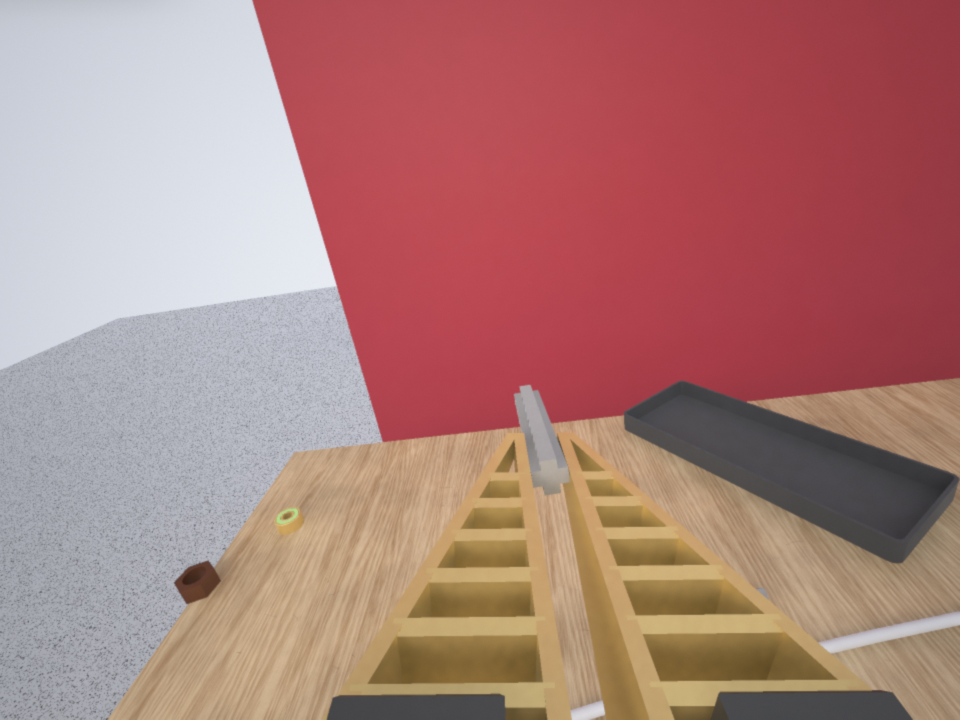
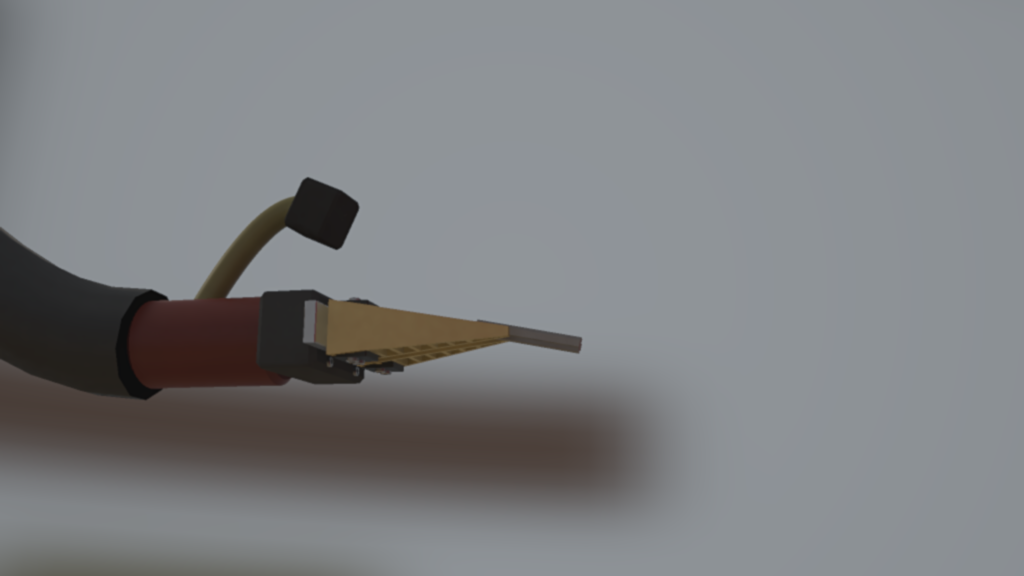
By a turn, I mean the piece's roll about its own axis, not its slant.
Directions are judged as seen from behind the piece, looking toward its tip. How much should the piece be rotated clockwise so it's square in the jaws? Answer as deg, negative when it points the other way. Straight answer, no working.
8
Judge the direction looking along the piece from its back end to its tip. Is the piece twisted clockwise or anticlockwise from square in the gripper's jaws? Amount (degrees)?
8° anticlockwise
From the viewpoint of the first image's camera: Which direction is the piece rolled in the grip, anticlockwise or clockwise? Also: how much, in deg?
8° anticlockwise
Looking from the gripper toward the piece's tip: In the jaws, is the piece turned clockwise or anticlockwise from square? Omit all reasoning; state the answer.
Anticlockwise
